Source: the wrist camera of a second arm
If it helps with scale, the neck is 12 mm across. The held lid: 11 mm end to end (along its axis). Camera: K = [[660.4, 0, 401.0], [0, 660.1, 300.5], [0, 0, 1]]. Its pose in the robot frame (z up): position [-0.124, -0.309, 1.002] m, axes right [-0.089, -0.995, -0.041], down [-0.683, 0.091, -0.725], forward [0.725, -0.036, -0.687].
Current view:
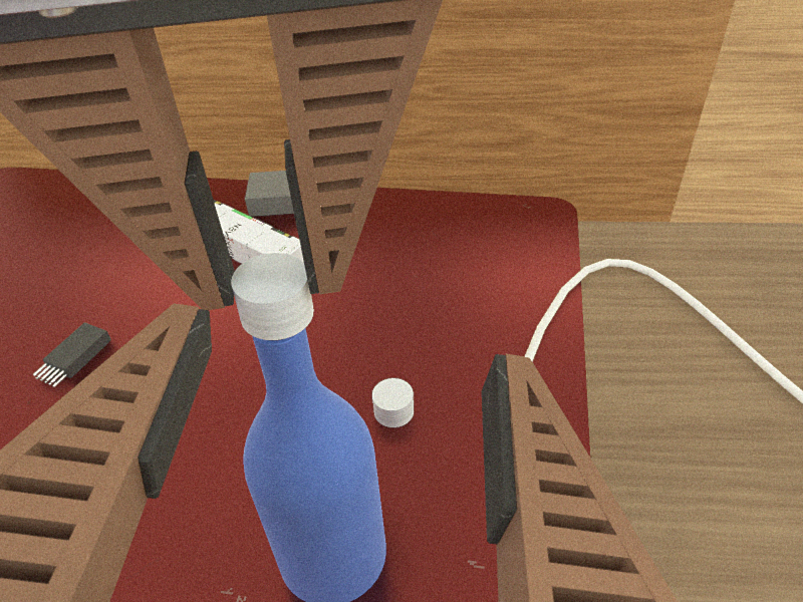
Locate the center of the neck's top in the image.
[277, 324]
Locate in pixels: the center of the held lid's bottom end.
[277, 314]
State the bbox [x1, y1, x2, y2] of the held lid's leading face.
[241, 290, 313, 340]
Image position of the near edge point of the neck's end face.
[281, 343]
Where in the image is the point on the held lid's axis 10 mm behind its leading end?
[270, 281]
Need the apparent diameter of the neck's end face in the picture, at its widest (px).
54 px
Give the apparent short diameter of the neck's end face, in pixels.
37 px
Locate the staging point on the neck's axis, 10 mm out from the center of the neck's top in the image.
[269, 292]
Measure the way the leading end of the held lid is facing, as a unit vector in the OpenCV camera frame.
[0.01, 0.72, 0.69]
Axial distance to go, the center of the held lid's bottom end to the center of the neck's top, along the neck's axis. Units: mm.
3.5 mm
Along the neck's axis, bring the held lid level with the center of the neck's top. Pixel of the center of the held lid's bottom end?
[280, 325]
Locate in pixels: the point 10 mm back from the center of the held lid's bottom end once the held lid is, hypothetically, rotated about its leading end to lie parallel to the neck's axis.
[269, 281]
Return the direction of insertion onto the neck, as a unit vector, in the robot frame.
[0.00, 0.00, -1.00]
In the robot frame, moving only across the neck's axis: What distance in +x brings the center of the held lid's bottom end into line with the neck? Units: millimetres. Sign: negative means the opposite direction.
0.4
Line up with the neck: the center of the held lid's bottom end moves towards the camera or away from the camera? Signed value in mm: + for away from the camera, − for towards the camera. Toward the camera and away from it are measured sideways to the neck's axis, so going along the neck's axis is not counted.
0.5
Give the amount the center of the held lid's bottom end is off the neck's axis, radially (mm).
0.7 mm
